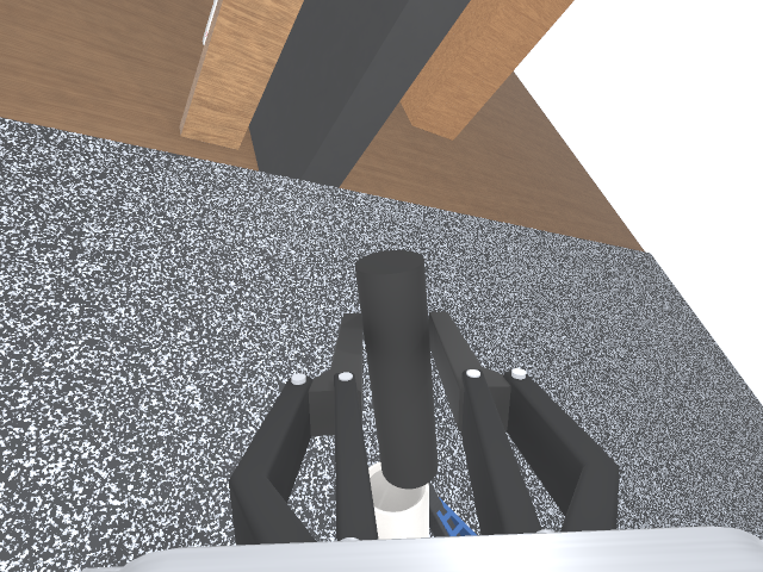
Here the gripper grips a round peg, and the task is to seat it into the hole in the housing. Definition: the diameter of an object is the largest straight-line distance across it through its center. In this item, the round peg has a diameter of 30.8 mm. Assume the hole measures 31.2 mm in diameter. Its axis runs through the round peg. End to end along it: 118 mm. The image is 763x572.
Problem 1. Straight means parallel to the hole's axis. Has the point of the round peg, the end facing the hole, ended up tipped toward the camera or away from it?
Away from it
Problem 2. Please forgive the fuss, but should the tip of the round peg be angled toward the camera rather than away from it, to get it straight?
Yes
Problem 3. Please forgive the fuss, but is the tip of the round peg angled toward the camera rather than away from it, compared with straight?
No
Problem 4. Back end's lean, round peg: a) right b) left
b
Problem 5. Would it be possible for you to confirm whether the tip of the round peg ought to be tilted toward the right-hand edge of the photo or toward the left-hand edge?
It ought to be tilted toward the left-hand edge.
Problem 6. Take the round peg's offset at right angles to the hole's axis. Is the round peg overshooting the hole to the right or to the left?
right
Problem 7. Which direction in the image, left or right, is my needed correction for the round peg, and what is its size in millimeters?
Left, 9.1 mm
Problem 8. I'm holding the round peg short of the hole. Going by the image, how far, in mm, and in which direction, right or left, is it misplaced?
9.1 mm, right
